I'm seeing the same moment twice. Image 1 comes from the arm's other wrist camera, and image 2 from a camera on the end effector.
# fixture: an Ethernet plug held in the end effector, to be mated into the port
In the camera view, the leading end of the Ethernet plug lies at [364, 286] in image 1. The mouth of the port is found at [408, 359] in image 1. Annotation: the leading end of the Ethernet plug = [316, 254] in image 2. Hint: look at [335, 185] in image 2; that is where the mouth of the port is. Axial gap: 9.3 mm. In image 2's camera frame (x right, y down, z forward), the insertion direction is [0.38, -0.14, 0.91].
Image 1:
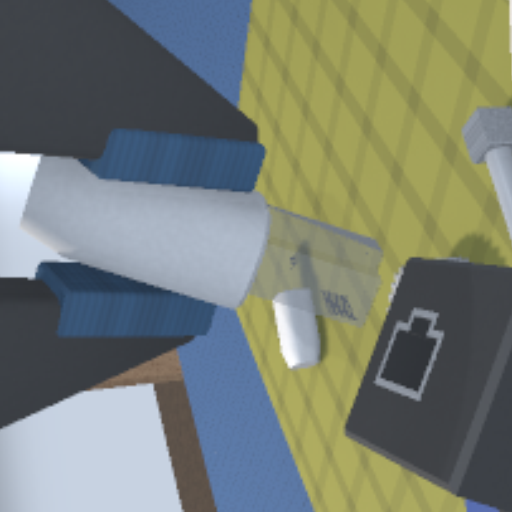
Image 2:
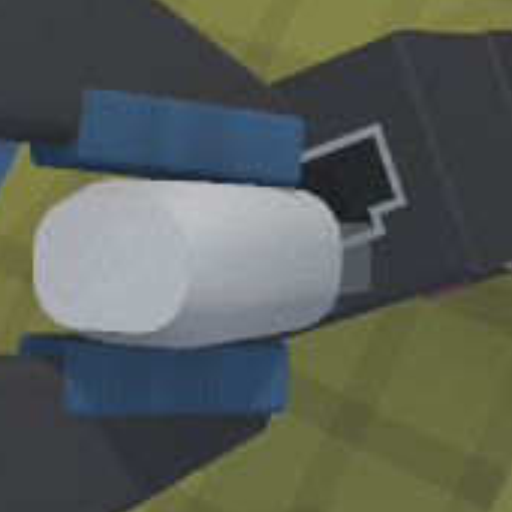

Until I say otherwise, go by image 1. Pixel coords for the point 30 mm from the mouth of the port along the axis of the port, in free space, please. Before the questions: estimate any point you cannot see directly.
[193, 275]

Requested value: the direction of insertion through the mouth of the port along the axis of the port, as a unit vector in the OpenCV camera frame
[0.88, 0.36, 0.31]

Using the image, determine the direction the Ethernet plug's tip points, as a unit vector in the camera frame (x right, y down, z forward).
[0.93, 0.29, 0.22]

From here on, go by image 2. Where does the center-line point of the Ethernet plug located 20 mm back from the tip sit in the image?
[234, 258]

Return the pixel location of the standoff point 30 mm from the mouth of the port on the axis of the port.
[196, 210]

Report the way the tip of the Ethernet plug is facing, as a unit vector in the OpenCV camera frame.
[0.32, -0.04, 0.95]

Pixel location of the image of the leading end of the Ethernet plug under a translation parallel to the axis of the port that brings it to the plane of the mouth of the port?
[352, 244]

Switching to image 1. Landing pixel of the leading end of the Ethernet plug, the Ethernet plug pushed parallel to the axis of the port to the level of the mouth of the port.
[426, 311]

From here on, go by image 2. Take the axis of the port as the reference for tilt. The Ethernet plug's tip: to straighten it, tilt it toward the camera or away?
Toward, by 4.9°.

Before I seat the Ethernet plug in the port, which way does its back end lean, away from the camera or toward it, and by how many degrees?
Toward the camera, by 4.9 degrees.

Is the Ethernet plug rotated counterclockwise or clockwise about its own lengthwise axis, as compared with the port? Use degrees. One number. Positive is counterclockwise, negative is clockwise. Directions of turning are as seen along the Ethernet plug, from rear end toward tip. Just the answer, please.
-20.3

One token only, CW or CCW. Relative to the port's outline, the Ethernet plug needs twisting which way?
CCW

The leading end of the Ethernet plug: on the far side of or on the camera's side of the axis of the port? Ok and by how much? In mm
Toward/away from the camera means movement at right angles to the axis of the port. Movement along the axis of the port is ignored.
0.4 mm to the camera's side

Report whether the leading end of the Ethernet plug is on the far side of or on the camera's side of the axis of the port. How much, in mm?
0.4 mm to the camera's side

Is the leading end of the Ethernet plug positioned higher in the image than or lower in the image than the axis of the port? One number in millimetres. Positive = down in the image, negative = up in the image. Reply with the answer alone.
6.5

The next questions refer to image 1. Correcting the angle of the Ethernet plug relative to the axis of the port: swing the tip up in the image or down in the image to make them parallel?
Down

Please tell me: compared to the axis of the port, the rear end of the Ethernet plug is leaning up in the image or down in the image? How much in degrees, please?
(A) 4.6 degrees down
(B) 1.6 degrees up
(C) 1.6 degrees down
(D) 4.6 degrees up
A
